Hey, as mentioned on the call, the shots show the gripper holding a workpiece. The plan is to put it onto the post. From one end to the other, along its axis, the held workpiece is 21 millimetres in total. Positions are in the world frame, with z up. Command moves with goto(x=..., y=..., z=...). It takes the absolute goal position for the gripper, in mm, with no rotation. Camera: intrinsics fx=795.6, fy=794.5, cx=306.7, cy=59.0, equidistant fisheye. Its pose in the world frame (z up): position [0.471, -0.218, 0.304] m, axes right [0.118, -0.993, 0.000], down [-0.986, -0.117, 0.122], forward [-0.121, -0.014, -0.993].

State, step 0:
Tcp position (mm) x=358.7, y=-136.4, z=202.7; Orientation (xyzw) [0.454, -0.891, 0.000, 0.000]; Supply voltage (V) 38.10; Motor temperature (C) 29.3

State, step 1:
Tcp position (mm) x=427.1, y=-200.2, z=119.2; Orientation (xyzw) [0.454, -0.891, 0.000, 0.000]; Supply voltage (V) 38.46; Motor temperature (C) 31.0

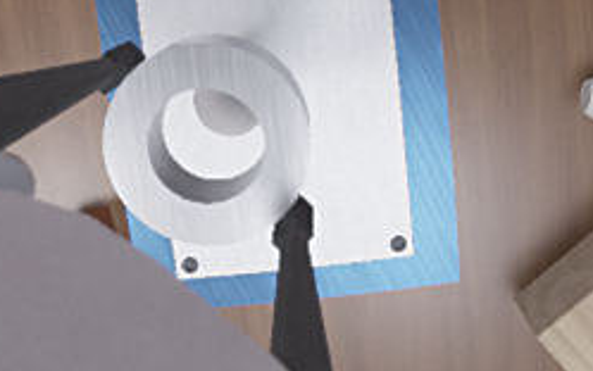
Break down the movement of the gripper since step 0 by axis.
x=68.4, y=-63.8, z=-83.5
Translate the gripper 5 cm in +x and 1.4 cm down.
goto(x=477.1, y=-200.2, z=105.2)
